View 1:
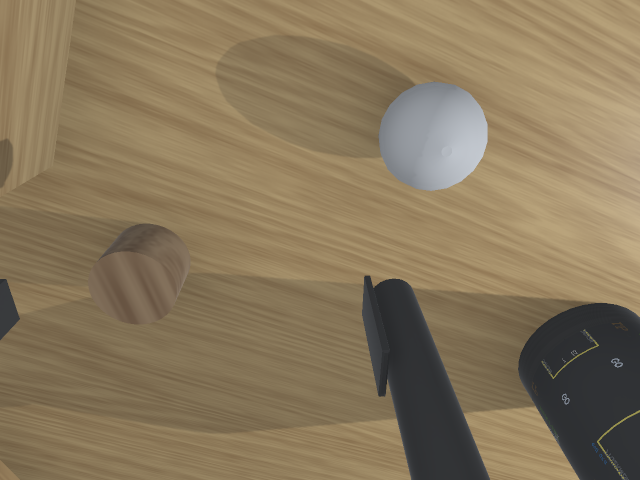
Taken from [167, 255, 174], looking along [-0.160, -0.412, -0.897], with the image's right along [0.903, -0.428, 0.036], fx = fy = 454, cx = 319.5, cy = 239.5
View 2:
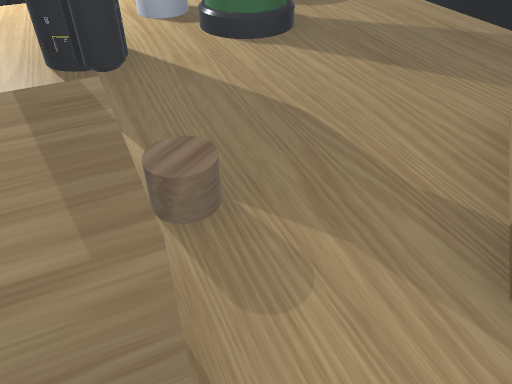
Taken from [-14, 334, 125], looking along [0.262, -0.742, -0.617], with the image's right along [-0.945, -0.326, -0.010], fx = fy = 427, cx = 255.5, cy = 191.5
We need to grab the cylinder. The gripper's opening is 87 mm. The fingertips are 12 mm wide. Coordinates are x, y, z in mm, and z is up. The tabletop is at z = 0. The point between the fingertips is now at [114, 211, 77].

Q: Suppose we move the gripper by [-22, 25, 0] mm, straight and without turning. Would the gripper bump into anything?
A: Yes.
